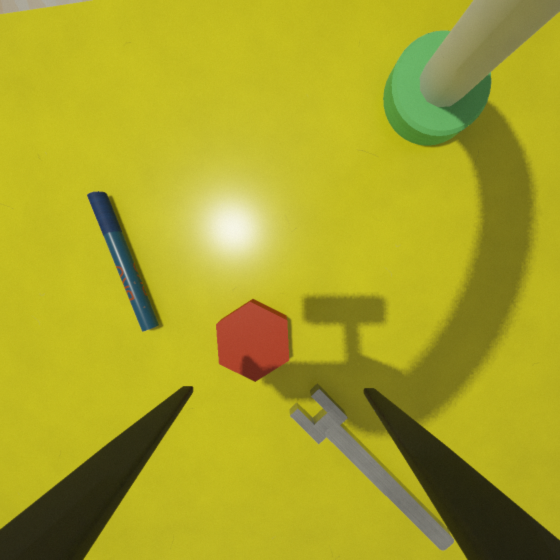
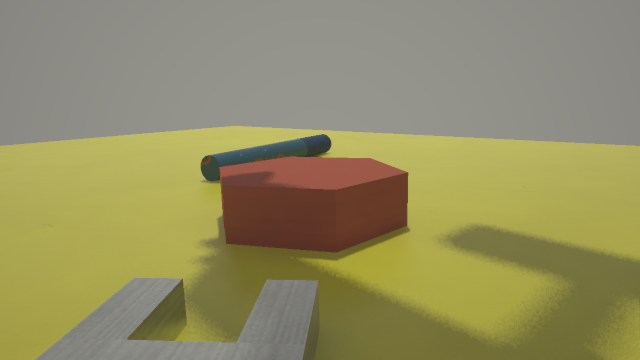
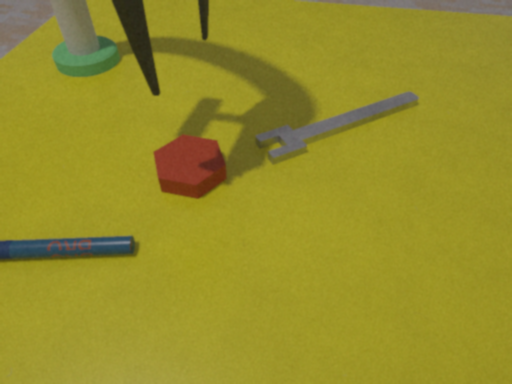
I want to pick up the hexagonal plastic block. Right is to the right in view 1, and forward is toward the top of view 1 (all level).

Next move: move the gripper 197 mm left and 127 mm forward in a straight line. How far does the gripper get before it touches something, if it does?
All the way
